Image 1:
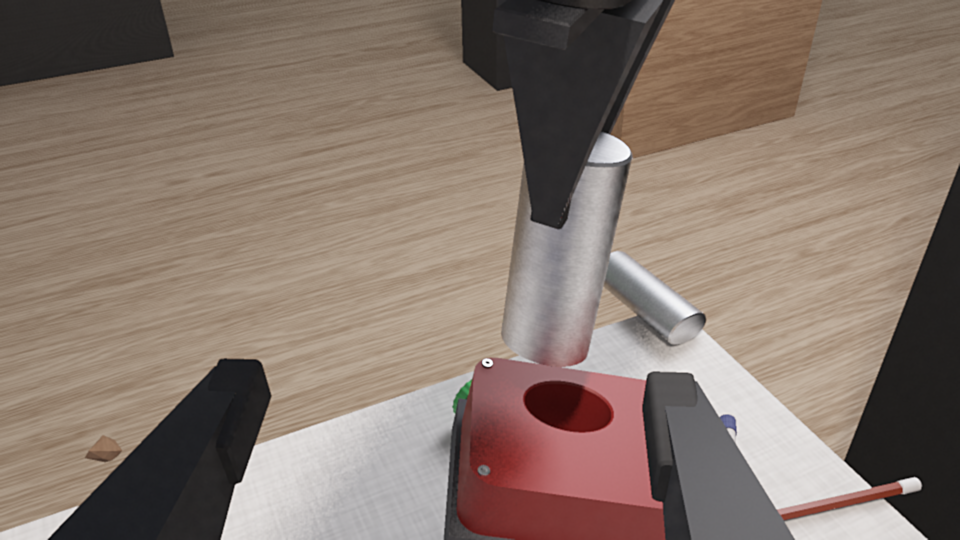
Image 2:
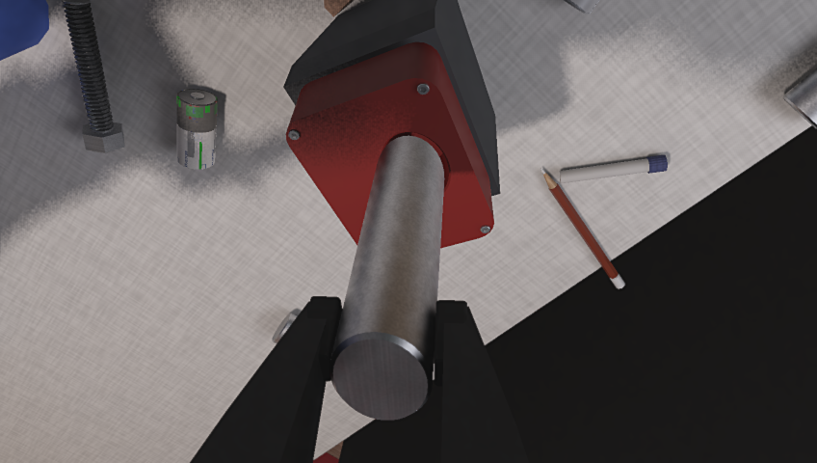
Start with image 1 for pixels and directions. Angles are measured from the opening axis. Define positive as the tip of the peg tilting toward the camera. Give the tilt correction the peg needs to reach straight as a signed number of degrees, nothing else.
2
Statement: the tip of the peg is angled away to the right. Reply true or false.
true
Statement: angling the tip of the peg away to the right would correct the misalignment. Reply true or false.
false
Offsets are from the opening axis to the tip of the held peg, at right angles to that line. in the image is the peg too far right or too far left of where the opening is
too far left
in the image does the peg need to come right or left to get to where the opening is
right
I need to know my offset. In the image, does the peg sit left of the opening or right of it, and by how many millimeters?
Left of it, 16.9 mm
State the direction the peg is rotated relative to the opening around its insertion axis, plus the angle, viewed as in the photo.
clockwise, 21°
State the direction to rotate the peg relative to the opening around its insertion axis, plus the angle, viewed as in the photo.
counterclockwise, 21°
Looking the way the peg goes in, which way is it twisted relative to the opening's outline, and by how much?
Clockwise, 21°
